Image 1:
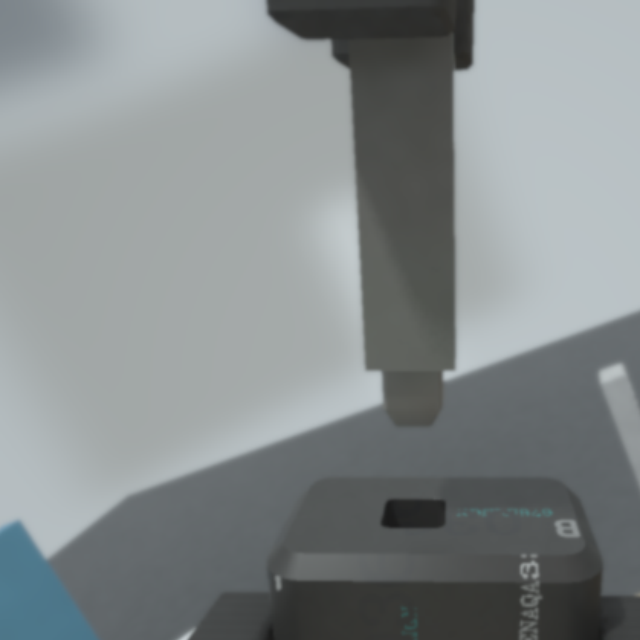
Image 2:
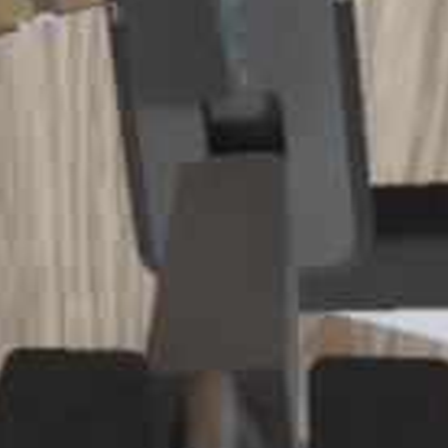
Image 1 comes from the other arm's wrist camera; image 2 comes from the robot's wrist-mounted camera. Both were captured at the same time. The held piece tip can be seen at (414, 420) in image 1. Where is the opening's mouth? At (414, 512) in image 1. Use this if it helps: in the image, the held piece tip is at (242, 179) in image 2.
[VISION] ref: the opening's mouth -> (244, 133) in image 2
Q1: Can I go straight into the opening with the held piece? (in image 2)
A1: Yes. It's lined up and straight, so slide it straight in.

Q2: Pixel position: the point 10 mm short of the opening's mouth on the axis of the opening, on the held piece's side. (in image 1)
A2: (411, 424)

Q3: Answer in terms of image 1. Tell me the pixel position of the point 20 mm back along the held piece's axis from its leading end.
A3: (409, 218)

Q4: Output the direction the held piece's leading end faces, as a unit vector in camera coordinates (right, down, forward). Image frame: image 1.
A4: [0.02, 0.96, 0.29]

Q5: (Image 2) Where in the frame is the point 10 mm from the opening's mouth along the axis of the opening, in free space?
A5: (240, 181)

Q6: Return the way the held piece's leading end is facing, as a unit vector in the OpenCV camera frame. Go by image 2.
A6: [0.05, -0.23, 0.97]

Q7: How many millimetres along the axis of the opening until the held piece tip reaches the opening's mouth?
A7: 10.5 mm

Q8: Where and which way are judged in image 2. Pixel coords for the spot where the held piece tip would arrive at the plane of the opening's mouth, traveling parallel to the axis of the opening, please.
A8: (246, 129)

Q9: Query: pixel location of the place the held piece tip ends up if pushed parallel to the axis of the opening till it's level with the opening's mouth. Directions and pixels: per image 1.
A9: (417, 513)
